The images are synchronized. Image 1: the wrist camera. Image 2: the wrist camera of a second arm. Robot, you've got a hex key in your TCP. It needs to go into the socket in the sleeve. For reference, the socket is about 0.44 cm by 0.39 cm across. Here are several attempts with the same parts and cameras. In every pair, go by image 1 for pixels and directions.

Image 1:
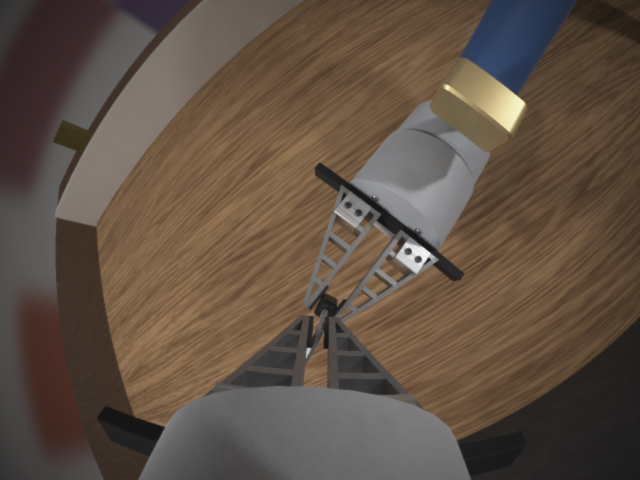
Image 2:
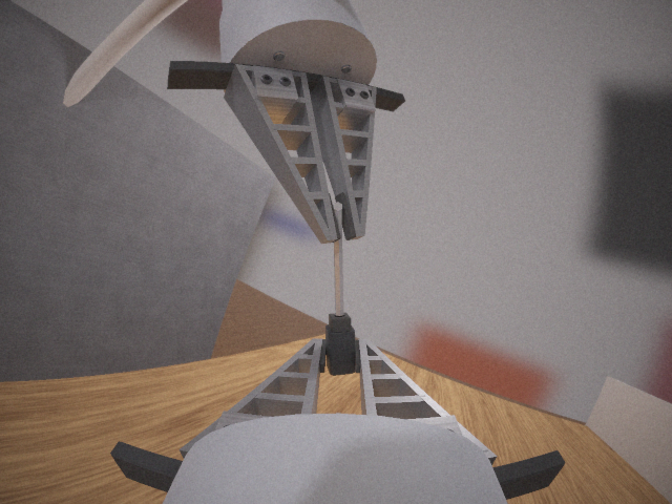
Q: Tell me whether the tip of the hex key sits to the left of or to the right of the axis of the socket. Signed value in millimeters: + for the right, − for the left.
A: 0.0
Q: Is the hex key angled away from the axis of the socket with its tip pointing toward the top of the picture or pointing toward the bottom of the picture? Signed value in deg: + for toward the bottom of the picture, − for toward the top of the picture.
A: 0
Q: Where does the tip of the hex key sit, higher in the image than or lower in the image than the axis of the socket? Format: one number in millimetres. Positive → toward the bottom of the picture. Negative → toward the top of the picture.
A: 0.0
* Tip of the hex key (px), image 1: [324, 311]

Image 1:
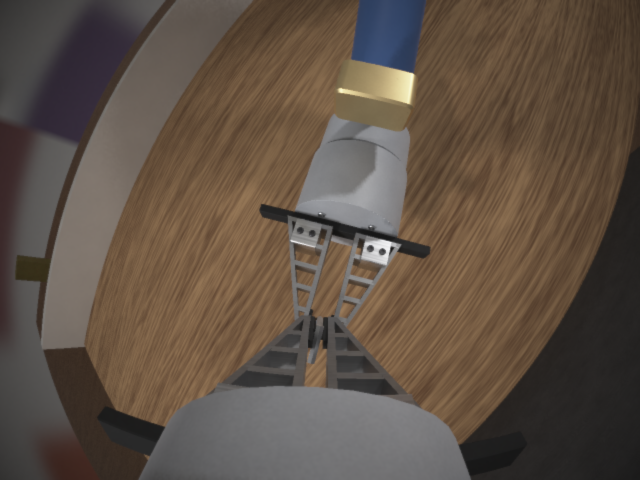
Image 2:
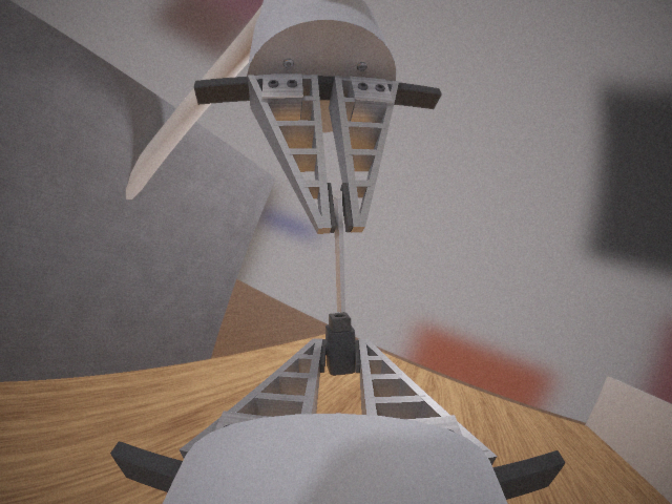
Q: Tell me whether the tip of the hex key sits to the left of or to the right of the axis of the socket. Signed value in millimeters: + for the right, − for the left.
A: 1.4
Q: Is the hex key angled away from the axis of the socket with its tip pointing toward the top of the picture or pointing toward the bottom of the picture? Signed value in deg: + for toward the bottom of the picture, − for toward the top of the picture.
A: 1
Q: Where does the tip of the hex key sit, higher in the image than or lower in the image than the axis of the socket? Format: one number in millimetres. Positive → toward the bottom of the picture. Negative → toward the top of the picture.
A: -8.1
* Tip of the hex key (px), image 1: [319, 318]

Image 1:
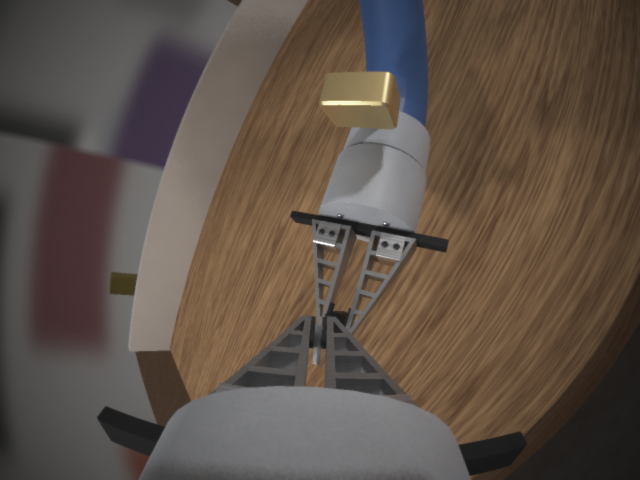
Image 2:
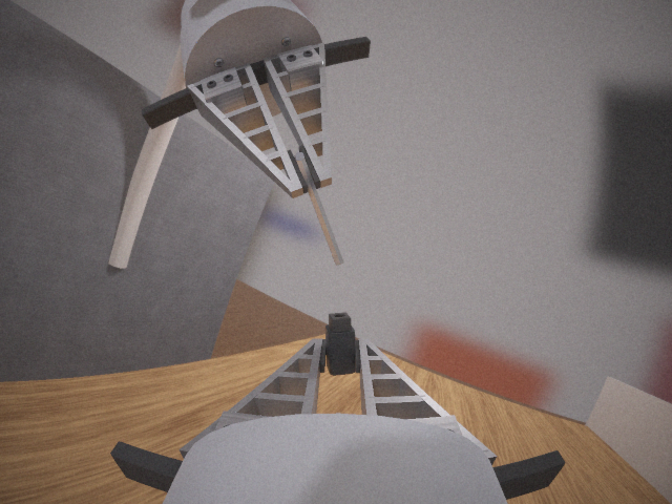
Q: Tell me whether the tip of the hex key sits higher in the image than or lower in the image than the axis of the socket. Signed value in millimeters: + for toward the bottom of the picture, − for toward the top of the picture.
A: -3.4
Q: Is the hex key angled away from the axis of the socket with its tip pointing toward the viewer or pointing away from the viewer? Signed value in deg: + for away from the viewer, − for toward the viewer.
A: 19
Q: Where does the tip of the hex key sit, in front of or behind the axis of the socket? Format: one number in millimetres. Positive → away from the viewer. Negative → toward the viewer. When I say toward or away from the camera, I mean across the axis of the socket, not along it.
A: -1.3
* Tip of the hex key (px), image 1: [319, 318]
